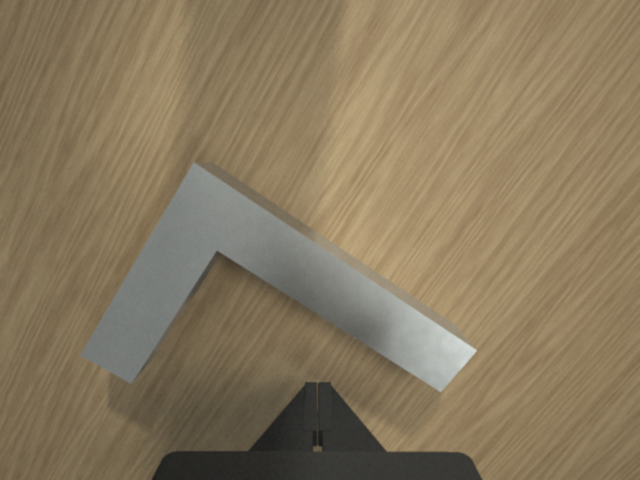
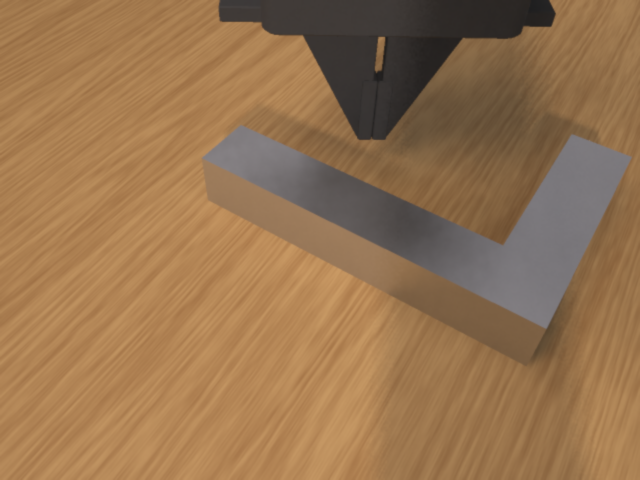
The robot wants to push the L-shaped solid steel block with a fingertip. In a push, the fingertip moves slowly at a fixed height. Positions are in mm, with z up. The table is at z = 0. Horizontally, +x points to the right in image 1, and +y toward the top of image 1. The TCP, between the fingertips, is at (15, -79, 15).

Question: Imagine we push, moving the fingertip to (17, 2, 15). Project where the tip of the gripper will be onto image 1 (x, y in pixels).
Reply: (323, 220)

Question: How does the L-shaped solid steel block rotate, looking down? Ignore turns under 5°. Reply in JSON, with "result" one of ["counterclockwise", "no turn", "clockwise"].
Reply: {"result": "counterclockwise"}

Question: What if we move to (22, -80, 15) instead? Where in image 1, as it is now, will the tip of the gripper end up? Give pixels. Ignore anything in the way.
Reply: (333, 390)

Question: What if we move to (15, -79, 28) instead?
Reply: (317, 407)

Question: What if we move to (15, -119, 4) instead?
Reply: (318, 442)

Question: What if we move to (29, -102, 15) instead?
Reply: (346, 431)
